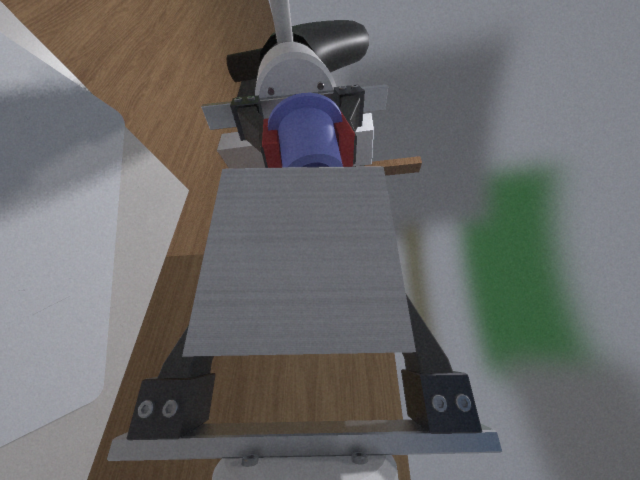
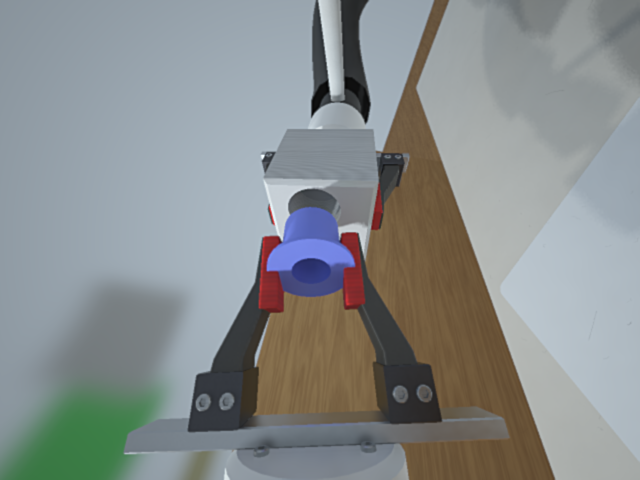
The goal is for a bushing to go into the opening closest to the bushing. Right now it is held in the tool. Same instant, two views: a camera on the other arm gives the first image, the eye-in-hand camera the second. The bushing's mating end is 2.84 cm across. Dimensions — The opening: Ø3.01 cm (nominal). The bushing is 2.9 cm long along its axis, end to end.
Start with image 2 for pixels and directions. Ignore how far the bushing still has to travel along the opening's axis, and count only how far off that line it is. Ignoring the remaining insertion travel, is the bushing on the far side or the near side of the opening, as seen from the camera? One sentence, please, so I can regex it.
It is on the far side.

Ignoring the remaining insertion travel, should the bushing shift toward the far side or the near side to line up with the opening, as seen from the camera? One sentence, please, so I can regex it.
It should shift toward the near side.

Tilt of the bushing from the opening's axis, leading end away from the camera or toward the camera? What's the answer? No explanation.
away

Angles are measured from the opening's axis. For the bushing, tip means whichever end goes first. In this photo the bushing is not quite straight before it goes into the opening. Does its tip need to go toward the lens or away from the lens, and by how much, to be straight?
Toward the lens, 8°

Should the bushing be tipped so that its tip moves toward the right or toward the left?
Its tip should move toward the right.

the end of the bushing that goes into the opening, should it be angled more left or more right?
right
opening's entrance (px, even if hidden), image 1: [313, 193]
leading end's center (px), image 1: [313, 174]
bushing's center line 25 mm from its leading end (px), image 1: [306, 133]
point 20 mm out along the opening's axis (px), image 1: [313, 159]
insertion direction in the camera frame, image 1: [0.02, 0.90, -0.43]
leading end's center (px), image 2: [311, 229]
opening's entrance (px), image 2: [314, 210]
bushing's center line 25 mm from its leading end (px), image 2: [311, 264]
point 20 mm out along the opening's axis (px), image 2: [309, 236]
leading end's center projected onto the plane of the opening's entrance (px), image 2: [314, 213]
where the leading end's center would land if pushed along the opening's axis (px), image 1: [313, 196]

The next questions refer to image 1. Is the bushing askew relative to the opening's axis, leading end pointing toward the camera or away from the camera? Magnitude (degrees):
away, 6°

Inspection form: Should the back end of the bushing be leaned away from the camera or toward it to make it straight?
The back end should be leaned 6° away from the camera.
